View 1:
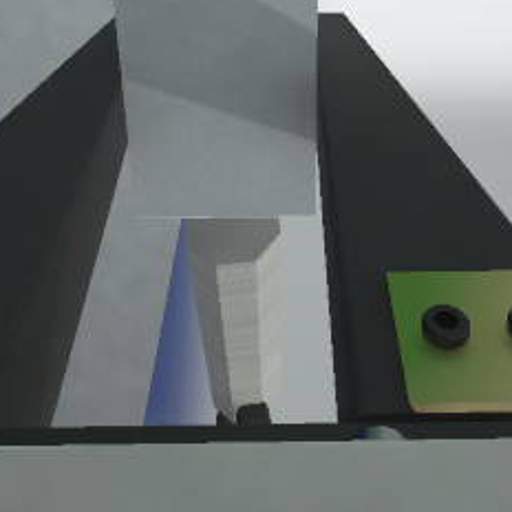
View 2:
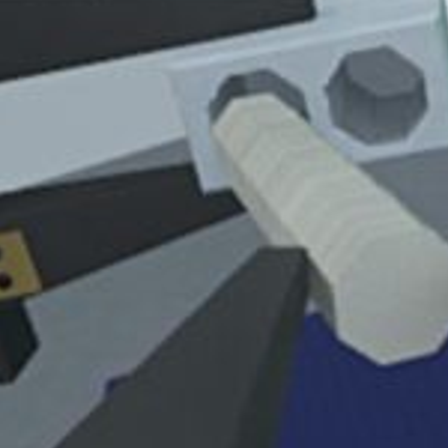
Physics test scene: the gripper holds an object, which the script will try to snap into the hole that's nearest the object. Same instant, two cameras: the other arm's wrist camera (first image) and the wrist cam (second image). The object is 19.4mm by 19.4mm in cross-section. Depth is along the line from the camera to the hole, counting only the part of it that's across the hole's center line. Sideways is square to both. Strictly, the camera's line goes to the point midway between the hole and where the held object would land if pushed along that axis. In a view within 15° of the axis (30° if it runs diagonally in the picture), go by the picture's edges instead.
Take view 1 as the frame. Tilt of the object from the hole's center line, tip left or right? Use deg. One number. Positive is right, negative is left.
-1
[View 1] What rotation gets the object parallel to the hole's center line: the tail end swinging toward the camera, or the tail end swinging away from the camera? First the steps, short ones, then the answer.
Tip at [231, 220]
50 mm back along its center line: [240, 322]
If it were straight, that would be at [239, 393]
The difference has a component of 60.2 px away from the camera
At about 3.27 px/mm, that's 60.2 / 3.27 = 18.4 mm
Its tail end leans asin(18.4 / 50) = 22° that way, so its tip points toward the camera
=> Toward
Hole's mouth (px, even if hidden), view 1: [228, 164]
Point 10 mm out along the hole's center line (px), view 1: [230, 205]
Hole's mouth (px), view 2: [259, 120]
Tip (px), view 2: [258, 140]
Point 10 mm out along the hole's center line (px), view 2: [252, 134]
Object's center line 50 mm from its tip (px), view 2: [318, 206]
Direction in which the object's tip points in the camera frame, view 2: [-0.36, -0.33, 0.87]
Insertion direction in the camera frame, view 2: [0.00, -0.42, 0.91]
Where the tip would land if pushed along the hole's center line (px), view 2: [268, 118]
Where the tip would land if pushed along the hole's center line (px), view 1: [229, 157]
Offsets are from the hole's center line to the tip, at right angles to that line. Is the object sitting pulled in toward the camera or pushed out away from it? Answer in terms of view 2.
Pulled in toward the camera, 1.4 mm.
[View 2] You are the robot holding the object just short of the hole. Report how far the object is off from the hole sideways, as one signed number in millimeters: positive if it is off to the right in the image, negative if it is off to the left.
+1.6 mm
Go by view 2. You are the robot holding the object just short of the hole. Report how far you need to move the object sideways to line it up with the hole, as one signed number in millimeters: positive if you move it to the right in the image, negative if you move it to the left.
-1.6 mm
